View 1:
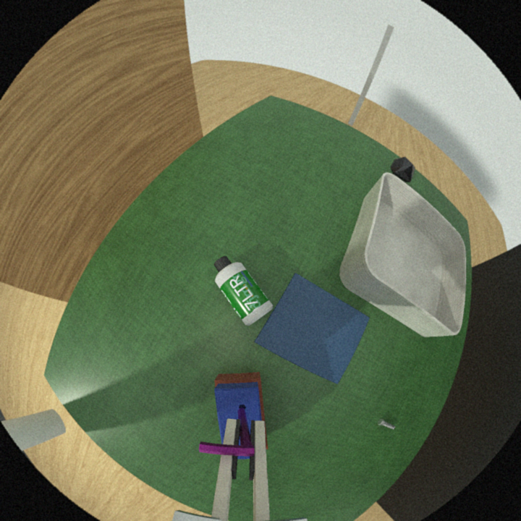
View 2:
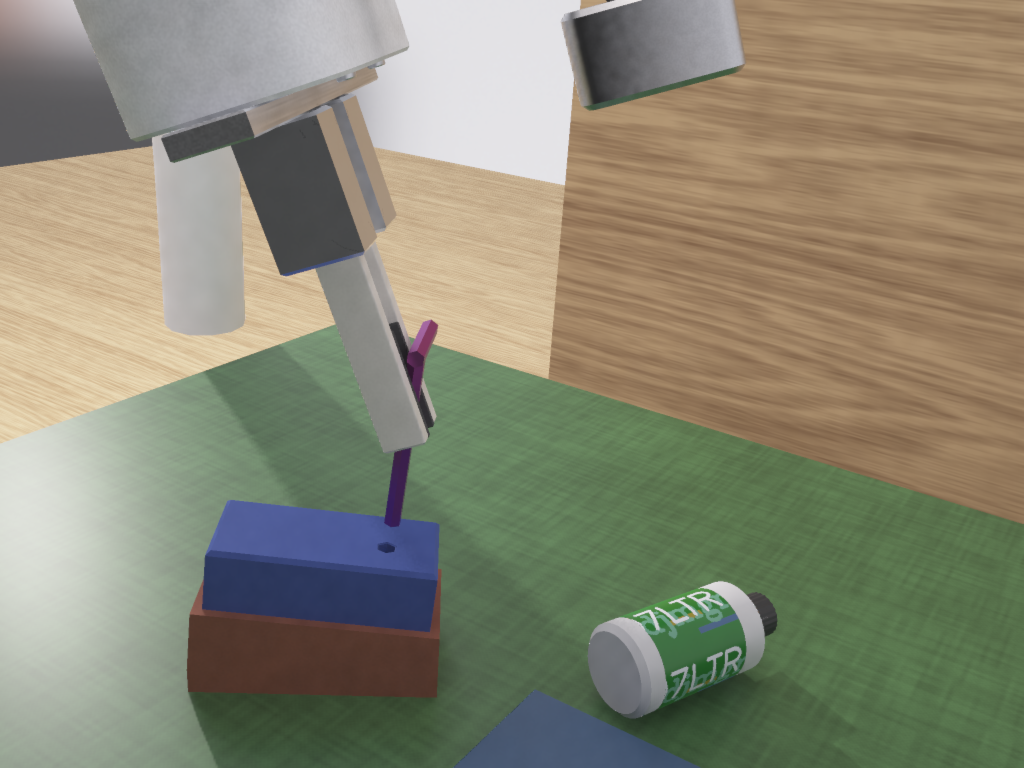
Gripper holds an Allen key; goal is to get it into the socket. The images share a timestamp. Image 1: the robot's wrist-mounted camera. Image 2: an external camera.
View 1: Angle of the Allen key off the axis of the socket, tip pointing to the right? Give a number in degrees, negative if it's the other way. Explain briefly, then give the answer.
Tip at (241,410)
50 mm back along its center line: (246,443)
If it were straight, that would be at (237,445)
The difference has a component of 8.9 px to the right
At about 2.2 px/mm, that's 8.9 / 2.2 = 4.0 mm
Its back end leans asin(4.0 / 50) = 5° that way, so its tip points to the left
Answer: -5
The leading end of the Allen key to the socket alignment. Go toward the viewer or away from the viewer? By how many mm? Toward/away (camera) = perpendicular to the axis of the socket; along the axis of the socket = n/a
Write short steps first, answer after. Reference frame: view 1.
View 1: tip at (241,410), socket at (242,407)
View 2: tip at (392,523), socket at (386,547)
Let g be the gap along the axis, d the offset away from view 1's camera, and s the offset to the right in view 1
s ≈ -0.5 mm
In view 1 it looks 2.4 mm out along the axis: 0.36 g + 0.93 d = 2.4
In view 2 it looks 7.4 mm out along the axis: 0.85 g + 0.1 d - 0.51 s = 7.4
Solving: g = 8.5 mm, d = -0.7 mm
Answer: 0.7 mm away
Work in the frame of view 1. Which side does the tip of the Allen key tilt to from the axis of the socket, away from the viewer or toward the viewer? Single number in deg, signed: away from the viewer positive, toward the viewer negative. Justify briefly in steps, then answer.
Tip at (241,410)
50 mm back along its center line: (246,443)
If it were straight, that would be at (237,445)
The difference has a component of 2.6 px toward the viewer
At about 1.58 px/mm, that's 2.6 / 1.58 = 1.6 mm
Its back end leans asin(1.6 / 50) = 2° that way, so its tip points away from the viewer
Answer: +2
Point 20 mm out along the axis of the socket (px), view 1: (241,417)
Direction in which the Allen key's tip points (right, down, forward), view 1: [-0.13, 0.42, 0.90]
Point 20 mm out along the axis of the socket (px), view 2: (394,490)
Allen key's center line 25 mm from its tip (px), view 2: (402,453)
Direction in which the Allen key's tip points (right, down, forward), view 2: [-0.17, 0.88, 0.45]
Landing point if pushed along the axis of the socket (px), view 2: (389,547)
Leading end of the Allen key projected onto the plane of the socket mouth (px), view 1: (242,406)
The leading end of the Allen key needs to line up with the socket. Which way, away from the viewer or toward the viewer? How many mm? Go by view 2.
0.3 mm toward
